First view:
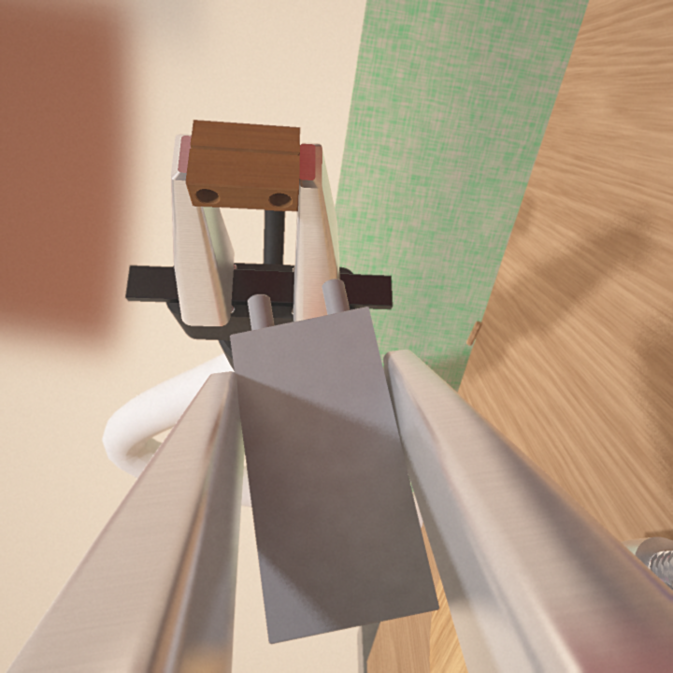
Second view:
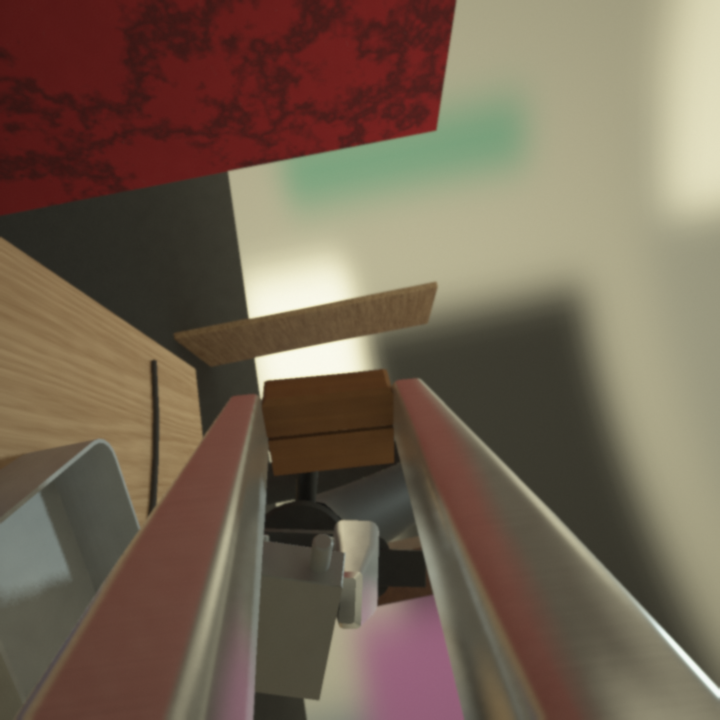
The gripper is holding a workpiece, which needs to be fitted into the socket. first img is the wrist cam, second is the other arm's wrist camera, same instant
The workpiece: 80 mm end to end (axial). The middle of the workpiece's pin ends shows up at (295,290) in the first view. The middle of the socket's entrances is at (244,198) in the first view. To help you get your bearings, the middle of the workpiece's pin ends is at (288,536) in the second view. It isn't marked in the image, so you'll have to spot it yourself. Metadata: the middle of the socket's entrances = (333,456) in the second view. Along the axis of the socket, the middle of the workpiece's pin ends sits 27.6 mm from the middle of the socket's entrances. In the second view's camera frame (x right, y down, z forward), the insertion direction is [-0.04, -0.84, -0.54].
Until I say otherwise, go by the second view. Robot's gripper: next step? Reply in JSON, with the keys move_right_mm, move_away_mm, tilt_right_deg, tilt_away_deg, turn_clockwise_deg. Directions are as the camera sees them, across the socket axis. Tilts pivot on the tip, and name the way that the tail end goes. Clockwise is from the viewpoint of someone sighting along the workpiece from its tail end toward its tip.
{"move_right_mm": 15.4, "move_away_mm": 1.0, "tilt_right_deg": 10, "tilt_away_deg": -1, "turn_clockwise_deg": 10}
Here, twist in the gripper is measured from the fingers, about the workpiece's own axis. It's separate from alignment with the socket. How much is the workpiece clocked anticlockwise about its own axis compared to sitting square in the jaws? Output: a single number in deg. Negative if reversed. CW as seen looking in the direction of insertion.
5
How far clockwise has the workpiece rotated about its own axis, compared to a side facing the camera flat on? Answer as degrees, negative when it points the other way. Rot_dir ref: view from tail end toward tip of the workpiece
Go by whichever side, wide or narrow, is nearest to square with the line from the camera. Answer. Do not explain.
-6
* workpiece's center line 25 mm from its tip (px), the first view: (311,377)
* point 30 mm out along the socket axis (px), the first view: (237,293)
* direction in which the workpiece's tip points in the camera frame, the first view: [-0.19, -0.93, 0.32]
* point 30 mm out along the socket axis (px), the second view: (340,529)
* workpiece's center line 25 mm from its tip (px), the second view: (283,587)
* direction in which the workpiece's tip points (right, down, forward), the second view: [0.14, -0.84, -0.52]
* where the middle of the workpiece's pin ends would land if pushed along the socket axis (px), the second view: (275,468)
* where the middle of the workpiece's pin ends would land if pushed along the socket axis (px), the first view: (297,206)
